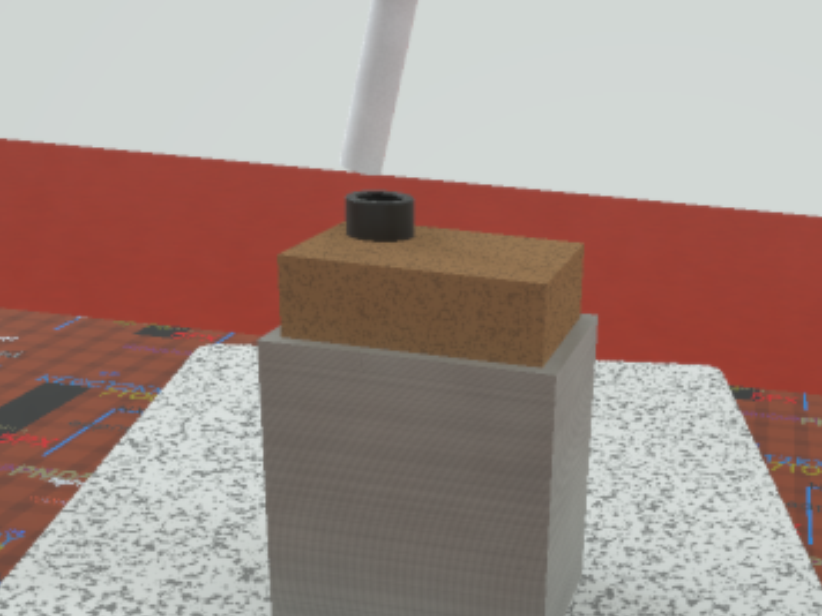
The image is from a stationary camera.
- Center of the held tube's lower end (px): (360, 168)
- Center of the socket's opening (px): (380, 196)
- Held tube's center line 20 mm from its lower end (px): (374, 100)
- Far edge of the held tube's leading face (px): (360, 163)
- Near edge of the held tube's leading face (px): (359, 173)
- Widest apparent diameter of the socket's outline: 47 px
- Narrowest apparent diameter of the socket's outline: 9 px
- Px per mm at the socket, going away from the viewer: 0.6
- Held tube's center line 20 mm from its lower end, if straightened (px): (359, 97)
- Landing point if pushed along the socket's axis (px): (360, 195)

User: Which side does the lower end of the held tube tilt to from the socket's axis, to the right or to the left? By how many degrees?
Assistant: 12° left

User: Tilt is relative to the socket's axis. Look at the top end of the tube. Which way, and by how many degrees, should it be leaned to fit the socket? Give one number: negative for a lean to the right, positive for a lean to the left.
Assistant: +12°
